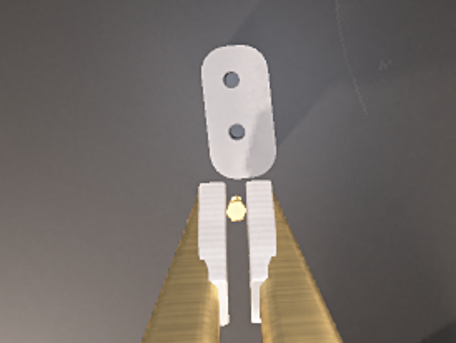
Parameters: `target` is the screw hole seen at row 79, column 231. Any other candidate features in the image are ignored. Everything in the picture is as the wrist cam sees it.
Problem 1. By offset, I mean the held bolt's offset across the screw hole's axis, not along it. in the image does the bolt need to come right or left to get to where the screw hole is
left

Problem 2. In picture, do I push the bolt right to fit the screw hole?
No

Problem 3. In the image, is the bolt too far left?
No

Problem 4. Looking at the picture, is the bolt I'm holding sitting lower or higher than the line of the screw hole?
lower

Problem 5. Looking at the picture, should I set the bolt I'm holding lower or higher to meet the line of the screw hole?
higher
